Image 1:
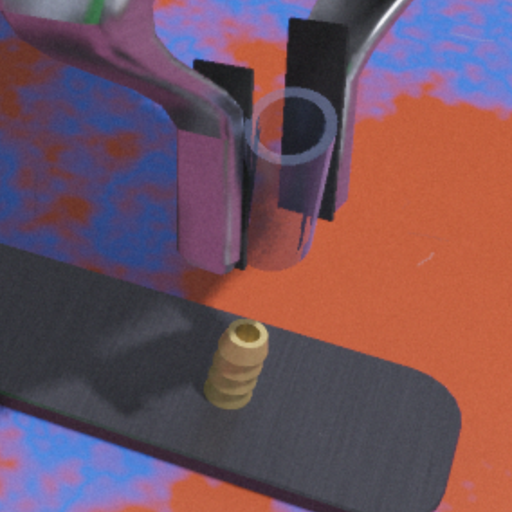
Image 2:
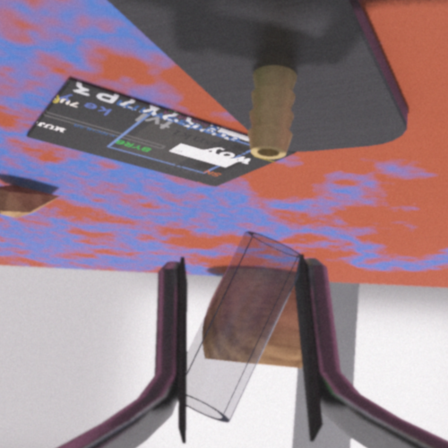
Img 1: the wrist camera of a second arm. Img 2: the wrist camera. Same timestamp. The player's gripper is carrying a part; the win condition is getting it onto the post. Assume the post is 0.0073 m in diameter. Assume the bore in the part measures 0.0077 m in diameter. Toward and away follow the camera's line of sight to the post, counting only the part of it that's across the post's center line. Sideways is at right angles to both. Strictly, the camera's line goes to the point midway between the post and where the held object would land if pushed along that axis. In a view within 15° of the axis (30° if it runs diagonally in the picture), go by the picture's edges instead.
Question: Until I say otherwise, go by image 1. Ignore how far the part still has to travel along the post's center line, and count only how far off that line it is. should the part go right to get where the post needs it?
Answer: yes

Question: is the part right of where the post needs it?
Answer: no

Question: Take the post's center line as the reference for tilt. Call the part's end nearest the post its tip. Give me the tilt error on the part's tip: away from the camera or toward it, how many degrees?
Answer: Away from the camera, 20°

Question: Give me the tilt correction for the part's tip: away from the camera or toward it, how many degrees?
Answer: Toward the camera, 20°

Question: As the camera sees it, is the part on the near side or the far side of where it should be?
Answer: the far side

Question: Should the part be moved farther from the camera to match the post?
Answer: No

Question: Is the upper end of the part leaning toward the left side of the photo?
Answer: Yes
